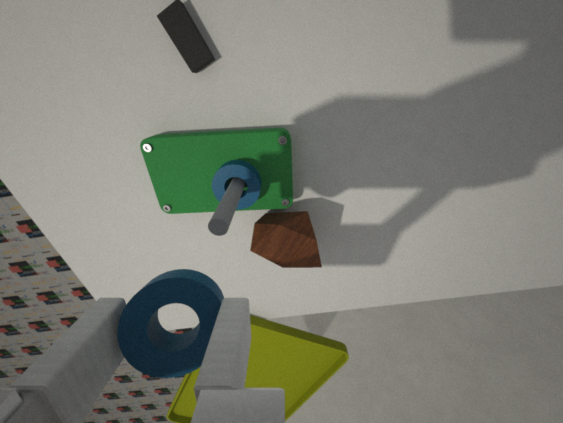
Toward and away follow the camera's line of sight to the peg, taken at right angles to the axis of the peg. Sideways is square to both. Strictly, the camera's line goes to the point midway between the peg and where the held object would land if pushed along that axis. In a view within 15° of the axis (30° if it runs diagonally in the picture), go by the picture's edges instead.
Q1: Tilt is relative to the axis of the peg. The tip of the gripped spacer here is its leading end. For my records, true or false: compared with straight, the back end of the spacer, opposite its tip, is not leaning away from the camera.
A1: True
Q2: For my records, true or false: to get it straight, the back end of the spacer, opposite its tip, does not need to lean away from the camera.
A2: False
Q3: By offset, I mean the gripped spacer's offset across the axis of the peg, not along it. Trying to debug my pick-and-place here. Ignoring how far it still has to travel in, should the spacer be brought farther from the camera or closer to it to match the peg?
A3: Closer
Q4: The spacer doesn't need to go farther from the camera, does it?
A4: No, it doesn't.
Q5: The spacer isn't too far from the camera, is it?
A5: Yes, it is.
